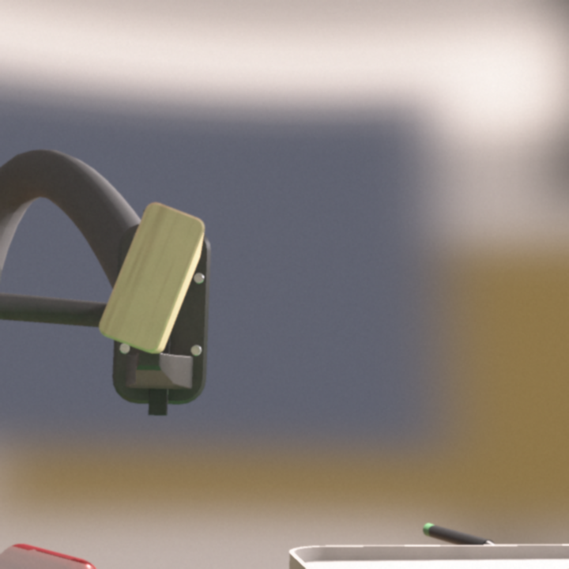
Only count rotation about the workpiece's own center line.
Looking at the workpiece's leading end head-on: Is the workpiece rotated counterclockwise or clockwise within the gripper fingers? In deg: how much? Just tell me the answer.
Clockwise, 19°
